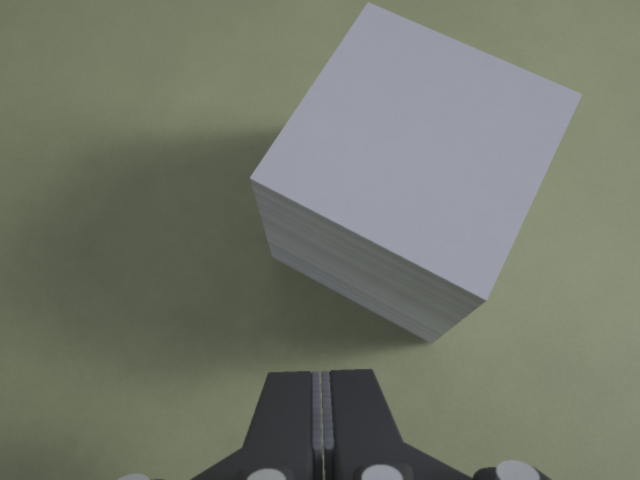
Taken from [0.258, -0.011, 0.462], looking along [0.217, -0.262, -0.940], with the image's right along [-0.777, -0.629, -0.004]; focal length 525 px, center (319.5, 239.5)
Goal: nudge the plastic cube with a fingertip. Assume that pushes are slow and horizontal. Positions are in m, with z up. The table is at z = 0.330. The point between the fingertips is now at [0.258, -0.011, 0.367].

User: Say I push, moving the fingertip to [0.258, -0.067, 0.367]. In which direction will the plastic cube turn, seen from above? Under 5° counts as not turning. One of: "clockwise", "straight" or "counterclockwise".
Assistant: counterclockwise

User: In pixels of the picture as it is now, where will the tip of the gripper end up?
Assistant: [496, 195]

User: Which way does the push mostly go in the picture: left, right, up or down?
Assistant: up

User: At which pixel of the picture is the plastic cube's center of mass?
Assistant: [402, 188]
